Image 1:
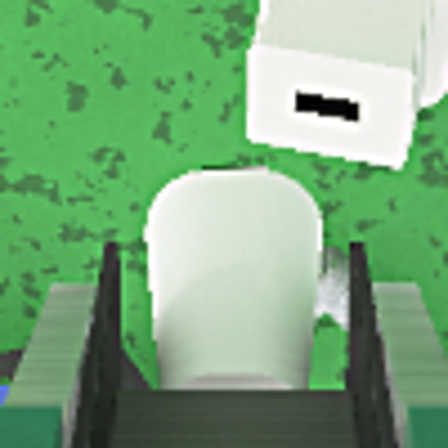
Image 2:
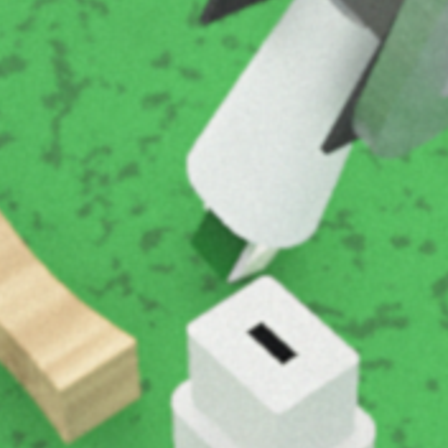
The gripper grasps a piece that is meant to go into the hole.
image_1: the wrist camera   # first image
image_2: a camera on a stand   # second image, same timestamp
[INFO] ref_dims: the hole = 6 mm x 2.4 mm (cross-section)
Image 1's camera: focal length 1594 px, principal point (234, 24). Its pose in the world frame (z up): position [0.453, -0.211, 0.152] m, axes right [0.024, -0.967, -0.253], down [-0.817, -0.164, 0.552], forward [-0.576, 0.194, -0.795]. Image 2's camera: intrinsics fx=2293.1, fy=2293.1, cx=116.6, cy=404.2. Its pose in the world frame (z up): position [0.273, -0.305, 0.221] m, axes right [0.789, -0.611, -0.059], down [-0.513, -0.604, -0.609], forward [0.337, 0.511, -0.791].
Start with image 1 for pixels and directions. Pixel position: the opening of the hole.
(327, 106)
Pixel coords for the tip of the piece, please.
(234, 175)
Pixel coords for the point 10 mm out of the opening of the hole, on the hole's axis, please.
(303, 177)
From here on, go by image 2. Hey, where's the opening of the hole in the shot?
(272, 343)
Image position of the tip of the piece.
(214, 260)
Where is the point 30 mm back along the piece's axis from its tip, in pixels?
(329, 52)
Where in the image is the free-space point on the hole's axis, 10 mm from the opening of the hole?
(271, 278)
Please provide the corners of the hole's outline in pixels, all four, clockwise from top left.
(244, 331), (262, 320), (300, 355), (282, 367)
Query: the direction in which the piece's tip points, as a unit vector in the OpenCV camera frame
[-0.31, 0.56, 0.77]
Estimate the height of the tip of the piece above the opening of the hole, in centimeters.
0.88 cm
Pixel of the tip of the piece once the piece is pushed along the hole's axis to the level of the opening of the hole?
(216, 318)
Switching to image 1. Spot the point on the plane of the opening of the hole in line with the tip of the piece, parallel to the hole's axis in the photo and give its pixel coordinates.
(259, 113)
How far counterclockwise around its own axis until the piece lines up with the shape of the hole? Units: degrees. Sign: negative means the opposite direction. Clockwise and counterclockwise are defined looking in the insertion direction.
-3
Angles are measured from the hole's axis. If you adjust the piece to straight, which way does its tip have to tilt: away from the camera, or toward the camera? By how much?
Toward the camera, 19 degrees
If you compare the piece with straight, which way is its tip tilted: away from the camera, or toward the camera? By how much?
Away from the camera, 19 degrees
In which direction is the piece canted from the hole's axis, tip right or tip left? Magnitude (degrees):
Left, 10°
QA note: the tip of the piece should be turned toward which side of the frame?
Right
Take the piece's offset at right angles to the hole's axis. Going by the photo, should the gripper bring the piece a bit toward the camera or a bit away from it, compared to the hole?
A bit toward the camera, 3.5 mm.
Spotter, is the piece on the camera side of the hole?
No
